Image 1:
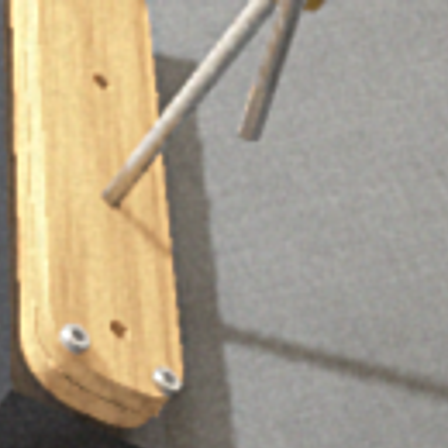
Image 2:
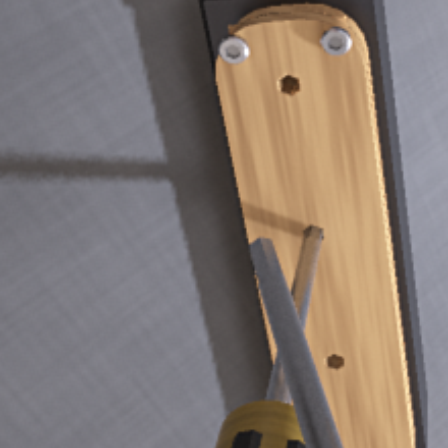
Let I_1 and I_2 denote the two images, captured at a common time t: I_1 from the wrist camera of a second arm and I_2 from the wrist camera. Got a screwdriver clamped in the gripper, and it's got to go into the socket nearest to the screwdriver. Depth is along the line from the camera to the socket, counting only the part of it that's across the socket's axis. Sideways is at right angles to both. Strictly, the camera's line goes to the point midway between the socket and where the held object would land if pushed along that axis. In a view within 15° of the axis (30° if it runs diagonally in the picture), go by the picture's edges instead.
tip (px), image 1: [248, 135]
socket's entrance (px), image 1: [119, 329]
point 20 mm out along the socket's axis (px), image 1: [177, 264]
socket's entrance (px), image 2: [288, 85]
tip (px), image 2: [260, 246]
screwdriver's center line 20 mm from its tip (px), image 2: [285, 323]
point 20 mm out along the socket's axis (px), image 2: [273, 127]
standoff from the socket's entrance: 4.42 cm
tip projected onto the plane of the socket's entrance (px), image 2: [296, 129]
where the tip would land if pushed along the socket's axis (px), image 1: [117, 291]
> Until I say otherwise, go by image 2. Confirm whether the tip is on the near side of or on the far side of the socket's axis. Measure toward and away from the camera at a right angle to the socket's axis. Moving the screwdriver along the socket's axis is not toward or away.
far side
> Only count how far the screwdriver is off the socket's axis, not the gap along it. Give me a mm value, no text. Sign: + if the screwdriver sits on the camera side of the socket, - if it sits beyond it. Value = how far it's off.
-10.4
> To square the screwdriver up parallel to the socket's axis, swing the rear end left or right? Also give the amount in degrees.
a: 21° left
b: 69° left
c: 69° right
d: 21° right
a
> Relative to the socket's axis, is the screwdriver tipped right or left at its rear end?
right
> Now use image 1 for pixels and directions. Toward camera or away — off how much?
9.9 mm away from the camera.
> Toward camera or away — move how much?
9.9 mm toward the camera.
